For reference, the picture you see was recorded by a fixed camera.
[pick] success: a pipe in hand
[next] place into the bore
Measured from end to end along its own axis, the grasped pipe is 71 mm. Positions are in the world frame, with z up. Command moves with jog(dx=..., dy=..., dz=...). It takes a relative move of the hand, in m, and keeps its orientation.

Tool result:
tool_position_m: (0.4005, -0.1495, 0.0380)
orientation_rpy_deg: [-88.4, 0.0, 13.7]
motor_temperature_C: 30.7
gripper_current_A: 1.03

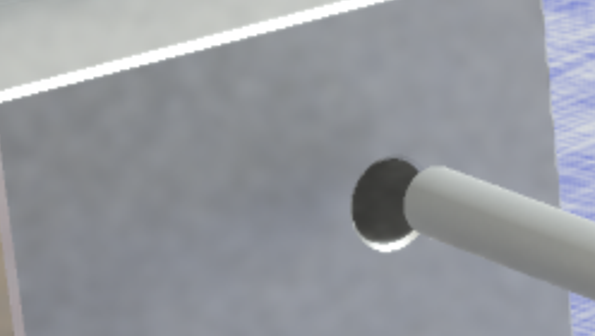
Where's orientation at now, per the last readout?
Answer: [-88.4, 0.0, 13.7]
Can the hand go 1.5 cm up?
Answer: jog(dx=0.0000, dy=0.0000, dz=0.0150)
